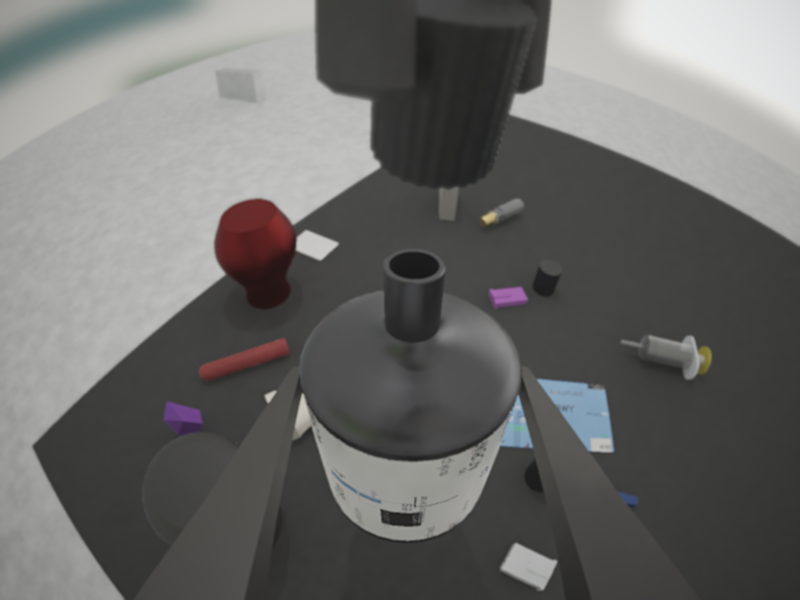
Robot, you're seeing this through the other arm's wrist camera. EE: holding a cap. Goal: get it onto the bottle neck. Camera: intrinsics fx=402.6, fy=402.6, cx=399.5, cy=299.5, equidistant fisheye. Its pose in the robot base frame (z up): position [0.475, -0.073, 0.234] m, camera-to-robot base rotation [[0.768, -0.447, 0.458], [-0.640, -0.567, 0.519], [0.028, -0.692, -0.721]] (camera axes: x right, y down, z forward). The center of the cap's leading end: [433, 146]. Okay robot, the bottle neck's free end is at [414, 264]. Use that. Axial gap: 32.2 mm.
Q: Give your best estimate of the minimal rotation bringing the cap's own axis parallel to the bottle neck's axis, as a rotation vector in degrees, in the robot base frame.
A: [-18, 11, 0]
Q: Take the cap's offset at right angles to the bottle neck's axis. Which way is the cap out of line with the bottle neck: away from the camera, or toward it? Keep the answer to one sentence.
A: It is out of line toward the camera.
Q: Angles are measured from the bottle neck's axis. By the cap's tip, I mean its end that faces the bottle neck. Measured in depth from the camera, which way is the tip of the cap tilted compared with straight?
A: Away from the camera
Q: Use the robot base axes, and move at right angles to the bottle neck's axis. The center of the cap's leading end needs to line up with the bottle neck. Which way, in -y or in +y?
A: +y
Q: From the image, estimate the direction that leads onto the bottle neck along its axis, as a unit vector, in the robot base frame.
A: [-0.07, -0.12, -0.99]
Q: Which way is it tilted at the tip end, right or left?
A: left
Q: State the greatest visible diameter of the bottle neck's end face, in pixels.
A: 62
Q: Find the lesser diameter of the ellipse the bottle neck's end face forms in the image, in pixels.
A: 34
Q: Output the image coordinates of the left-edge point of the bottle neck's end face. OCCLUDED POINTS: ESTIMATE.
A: [383, 263]
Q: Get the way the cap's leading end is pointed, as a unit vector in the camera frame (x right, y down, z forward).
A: [-0.06, 0.50, 0.86]
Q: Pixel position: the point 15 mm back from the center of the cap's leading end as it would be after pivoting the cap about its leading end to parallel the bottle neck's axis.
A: [436, 54]
